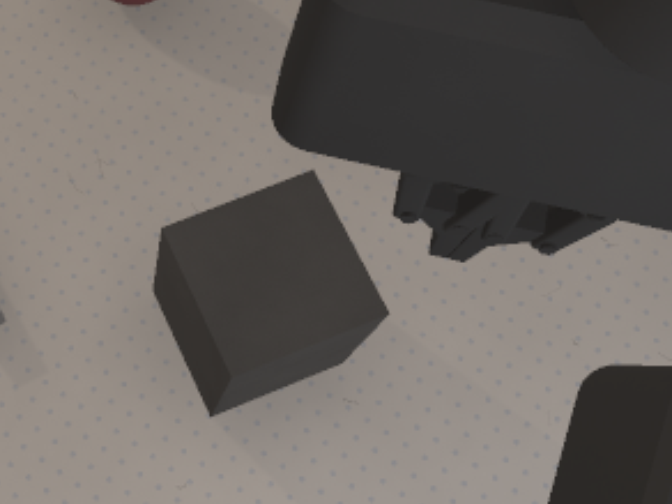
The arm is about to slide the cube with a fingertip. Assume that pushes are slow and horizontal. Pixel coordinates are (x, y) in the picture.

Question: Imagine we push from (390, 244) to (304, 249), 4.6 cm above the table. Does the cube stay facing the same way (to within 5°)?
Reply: No.
